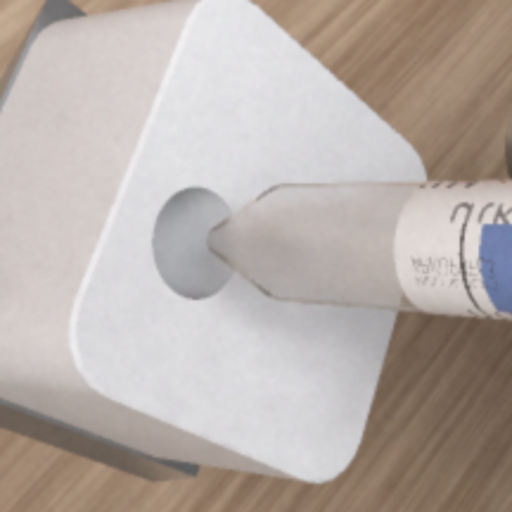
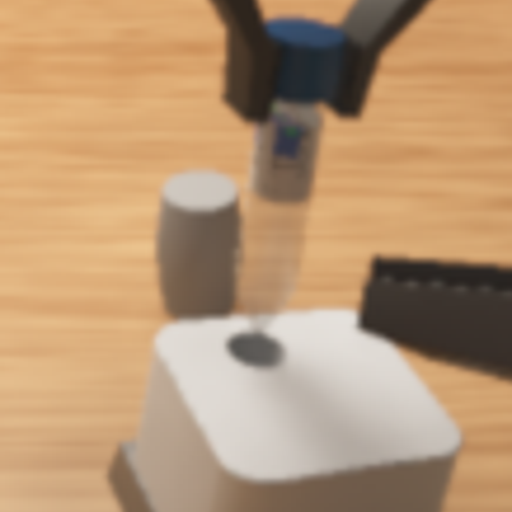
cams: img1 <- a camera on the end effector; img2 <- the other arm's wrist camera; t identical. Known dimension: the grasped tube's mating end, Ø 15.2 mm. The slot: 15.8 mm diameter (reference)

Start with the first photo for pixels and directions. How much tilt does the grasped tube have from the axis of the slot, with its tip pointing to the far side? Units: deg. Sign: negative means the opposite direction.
2.6

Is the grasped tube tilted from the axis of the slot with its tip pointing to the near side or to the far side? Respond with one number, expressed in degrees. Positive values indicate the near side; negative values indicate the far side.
-2.6

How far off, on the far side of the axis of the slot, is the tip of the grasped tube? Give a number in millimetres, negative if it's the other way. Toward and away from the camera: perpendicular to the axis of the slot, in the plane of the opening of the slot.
-1.2

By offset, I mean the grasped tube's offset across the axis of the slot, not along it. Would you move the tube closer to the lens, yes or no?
No

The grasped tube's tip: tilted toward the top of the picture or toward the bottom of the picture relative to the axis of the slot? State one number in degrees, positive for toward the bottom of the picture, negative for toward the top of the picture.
-1.3
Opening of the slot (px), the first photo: (197, 243)
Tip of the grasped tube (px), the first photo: (217, 240)
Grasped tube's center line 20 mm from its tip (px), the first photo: (322, 243)
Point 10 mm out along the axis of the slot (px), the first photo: (248, 243)
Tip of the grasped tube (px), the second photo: (258, 328)
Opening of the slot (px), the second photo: (256, 349)
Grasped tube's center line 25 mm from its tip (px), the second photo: (272, 239)
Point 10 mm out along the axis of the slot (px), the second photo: (264, 315)
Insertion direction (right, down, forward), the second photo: [-0.20, 0.90, 0.38]
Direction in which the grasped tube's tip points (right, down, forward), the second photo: [-0.15, 0.91, 0.38]
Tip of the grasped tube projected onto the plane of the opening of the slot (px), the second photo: (254, 346)
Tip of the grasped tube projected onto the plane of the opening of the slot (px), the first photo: (191, 240)

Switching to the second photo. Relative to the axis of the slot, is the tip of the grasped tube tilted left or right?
Right

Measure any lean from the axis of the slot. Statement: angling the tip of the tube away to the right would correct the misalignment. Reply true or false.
false
